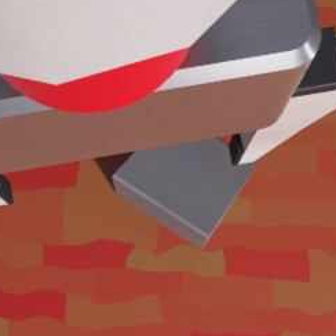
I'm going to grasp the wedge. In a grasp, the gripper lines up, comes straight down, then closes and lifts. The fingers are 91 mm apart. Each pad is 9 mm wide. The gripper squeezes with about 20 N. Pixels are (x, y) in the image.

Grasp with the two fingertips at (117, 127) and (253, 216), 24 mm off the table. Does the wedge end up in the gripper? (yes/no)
yes
